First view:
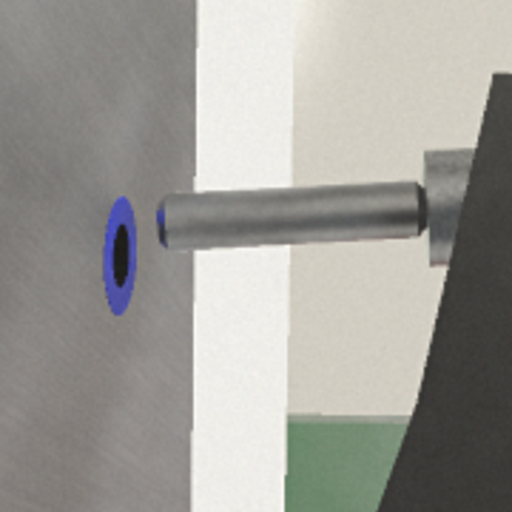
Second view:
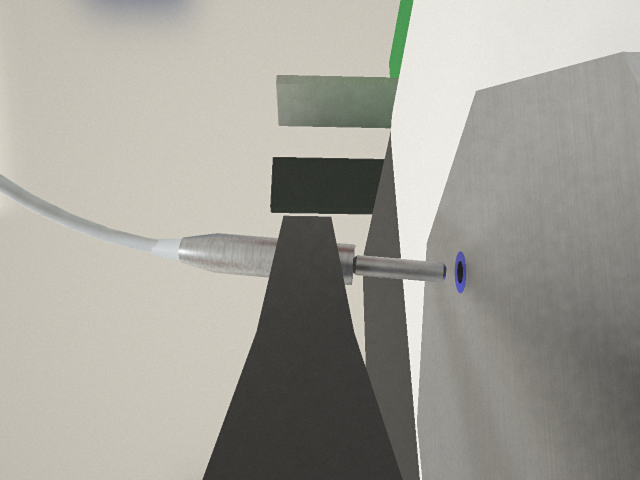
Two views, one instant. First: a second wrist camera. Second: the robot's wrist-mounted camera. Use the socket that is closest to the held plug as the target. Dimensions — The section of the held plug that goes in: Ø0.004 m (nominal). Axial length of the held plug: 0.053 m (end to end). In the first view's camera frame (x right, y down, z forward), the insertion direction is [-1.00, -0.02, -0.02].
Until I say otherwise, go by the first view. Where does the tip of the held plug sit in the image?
[159, 223]
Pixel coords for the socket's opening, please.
[120, 255]
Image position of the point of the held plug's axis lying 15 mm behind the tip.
[382, 210]
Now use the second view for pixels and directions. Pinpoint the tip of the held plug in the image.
[445, 272]
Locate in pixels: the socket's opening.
[460, 272]
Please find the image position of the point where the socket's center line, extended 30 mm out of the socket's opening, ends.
[303, 269]
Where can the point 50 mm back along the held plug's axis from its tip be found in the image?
[197, 251]
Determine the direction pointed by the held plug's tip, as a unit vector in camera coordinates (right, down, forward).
[0.99, 0.08, -0.10]
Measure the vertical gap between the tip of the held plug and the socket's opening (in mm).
2.3 mm
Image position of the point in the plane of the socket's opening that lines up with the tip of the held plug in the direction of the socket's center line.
[456, 272]
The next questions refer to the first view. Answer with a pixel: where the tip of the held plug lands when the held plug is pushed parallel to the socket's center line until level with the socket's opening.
[125, 222]
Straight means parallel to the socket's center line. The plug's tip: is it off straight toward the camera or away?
Toward, by 7°.
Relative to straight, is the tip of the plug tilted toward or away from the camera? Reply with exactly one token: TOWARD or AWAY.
TOWARD
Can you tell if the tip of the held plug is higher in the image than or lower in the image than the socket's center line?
Higher
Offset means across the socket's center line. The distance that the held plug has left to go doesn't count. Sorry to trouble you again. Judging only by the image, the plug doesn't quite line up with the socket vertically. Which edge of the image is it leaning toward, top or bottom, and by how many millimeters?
Top, 2.3 mm
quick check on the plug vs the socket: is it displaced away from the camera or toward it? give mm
away from the camera, 1.0 mm
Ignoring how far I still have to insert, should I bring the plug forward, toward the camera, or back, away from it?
I should bring it forward.
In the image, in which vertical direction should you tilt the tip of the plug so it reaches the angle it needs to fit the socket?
Up
